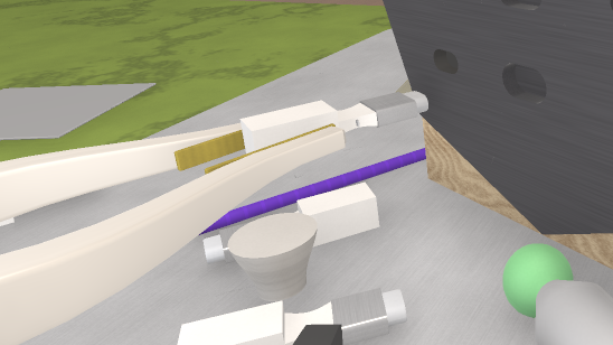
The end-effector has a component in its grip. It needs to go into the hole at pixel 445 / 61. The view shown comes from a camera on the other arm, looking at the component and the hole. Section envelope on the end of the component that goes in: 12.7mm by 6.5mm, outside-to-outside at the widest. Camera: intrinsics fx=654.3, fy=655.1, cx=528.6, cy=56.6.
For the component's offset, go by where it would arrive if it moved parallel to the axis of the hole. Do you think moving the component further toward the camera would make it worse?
No
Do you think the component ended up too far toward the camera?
No
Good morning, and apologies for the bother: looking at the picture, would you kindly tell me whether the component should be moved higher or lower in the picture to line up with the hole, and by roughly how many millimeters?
Higher, by 11.2 mm
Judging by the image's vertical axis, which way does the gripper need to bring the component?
Up
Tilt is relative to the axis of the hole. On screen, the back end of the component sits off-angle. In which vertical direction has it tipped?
Up
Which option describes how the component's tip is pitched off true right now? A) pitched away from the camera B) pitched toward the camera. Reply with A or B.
B
